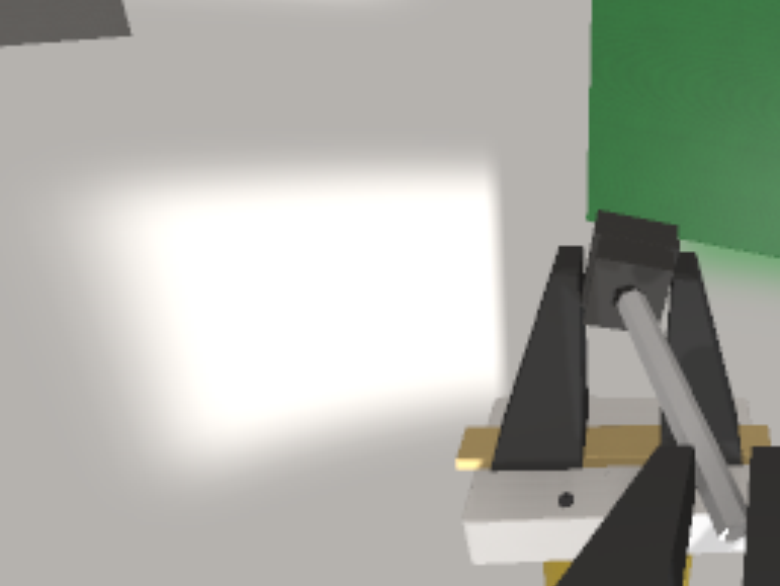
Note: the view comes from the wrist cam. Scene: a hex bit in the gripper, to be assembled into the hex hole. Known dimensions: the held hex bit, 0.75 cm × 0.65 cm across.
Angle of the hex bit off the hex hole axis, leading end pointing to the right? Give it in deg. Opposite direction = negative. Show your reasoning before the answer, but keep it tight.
Leading end at [630, 299]
50 mm back along its center line: [703, 456]
If it were straight, that would be at [623, 445]
The difference has a component of 81.9 px to the right
At about 5.06 px/mm, that's 81.9 / 5.06 = 16.2 mm
Its tail end leans asin(16.2 / 50) = 19° that way, so its leading end points to the left
Answer: -19
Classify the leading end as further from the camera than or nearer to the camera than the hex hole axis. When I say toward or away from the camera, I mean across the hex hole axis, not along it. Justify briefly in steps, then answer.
Leading end at [630, 299], hex hole at [627, 298]
Gap along the axis ≈ 5.3 mm
Pushed straight in, it lands at [631, 288]
Its miss has a component of 10.2 px nearer to the camera
Scale that way ≈ 3.15 px/mm
Offset = 10.2 / 3.15 = 3.2 mm
Answer: Nearer
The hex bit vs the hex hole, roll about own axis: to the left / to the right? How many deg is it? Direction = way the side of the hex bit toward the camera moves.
Unclear from this view: somewhere between 2° left and 29° right. A closer look or another angle would help.
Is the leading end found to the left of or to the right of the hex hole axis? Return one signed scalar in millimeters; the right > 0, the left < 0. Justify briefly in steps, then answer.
Leading end at [630, 299], hex hole at [627, 298]
Gap along the axis ≈ 5.3 mm
Pushed straight in, it lands at [631, 288]
Its miss has a component of 2.7 px to the right
Scale that way ≈ 3.88 px/mm
Offset = 2.7 / 3.88 = 0.7 mm
Answer: 0.7
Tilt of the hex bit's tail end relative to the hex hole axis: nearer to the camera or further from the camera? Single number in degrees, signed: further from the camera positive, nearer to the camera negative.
8
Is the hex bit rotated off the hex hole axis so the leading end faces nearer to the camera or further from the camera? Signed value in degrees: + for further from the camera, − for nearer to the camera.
-8
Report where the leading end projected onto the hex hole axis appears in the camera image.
[627, 309]
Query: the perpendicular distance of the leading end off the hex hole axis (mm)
3.3
